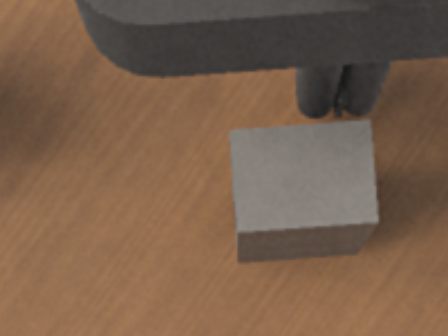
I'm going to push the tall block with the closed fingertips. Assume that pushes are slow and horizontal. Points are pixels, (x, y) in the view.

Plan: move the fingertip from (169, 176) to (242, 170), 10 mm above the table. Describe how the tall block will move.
It slides, and turns clockwise by about 20° (seen from above).

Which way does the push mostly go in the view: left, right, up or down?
right
